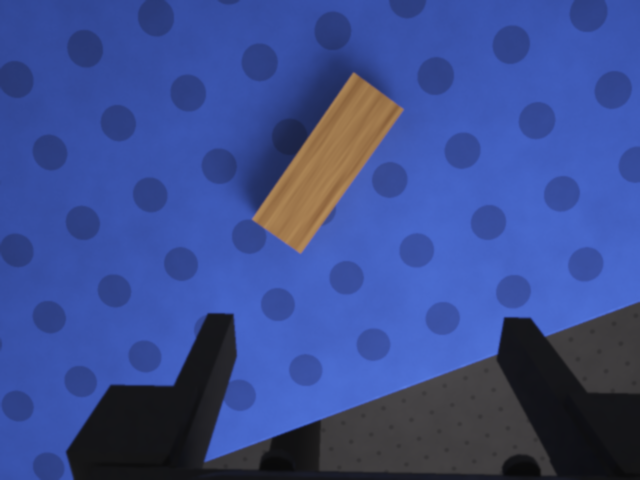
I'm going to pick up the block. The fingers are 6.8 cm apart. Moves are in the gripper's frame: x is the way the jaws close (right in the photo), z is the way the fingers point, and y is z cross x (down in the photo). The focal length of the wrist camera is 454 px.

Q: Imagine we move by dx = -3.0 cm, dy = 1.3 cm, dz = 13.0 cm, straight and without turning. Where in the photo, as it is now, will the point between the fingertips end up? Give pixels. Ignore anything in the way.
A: [292, 216]

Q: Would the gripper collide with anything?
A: No.

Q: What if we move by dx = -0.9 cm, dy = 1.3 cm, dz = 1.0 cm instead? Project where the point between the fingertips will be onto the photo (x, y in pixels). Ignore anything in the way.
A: [330, 353]

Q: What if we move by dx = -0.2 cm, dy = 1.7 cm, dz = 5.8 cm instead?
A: [350, 286]
